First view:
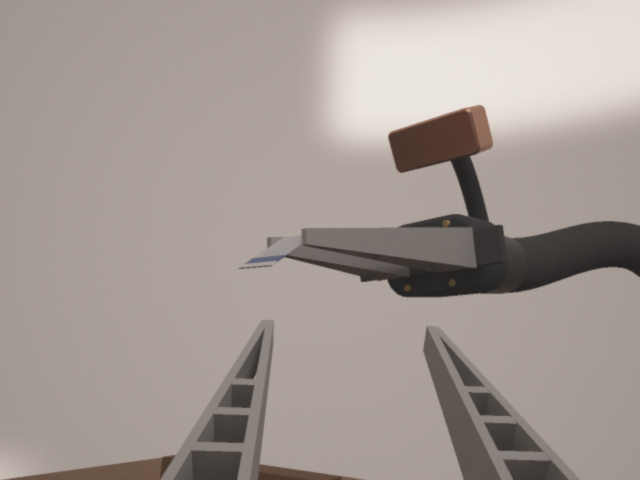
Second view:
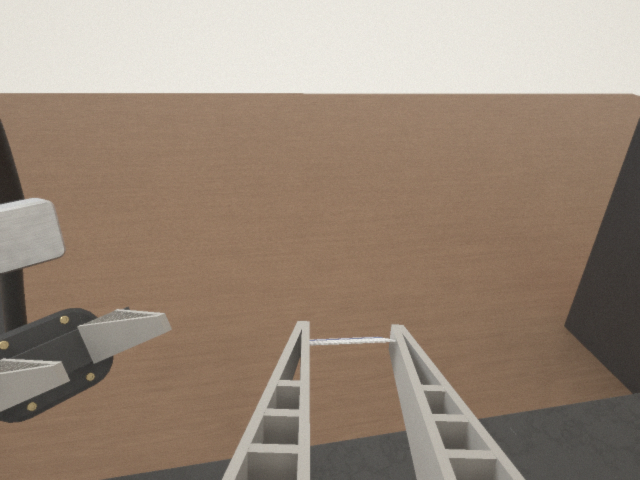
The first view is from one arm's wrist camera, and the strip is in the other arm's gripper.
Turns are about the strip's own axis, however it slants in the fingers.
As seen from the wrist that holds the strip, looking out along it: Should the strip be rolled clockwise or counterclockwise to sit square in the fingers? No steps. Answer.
clockwise
